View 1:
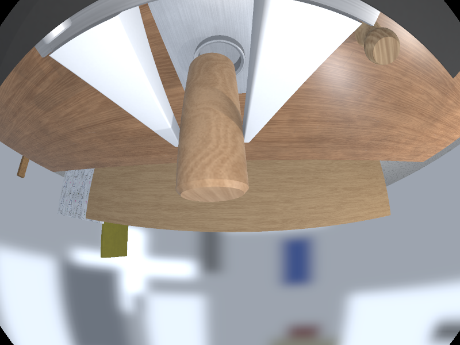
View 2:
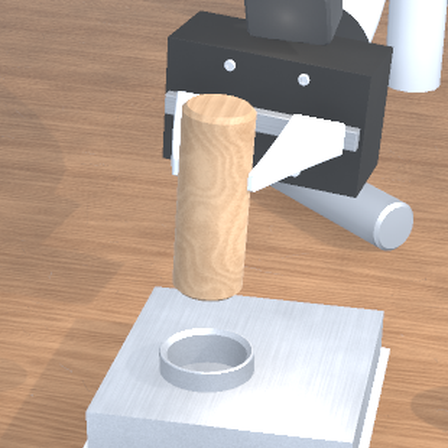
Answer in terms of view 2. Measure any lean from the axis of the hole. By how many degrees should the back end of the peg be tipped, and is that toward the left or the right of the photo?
3°, toward the left.

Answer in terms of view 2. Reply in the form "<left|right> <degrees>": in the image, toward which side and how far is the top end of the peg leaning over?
right 3

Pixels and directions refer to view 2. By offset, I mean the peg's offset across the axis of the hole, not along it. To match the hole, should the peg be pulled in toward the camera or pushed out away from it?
Pulled in
